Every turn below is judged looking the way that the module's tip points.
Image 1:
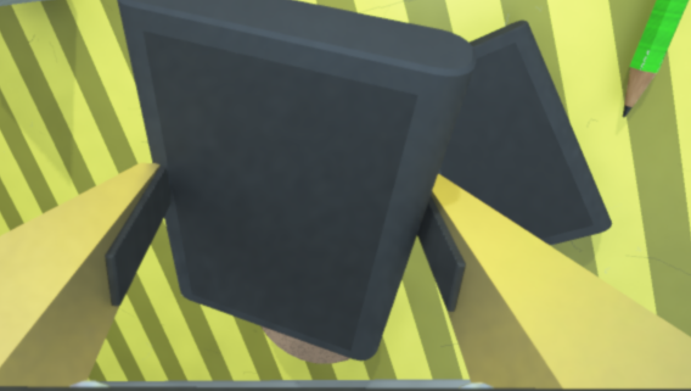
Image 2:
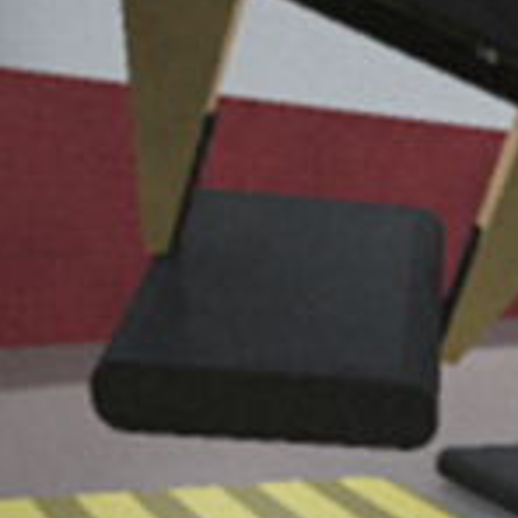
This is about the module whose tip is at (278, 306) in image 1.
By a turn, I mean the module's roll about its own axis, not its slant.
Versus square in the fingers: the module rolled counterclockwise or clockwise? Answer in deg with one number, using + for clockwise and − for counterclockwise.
18
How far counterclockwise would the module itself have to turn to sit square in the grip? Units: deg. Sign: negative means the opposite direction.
18
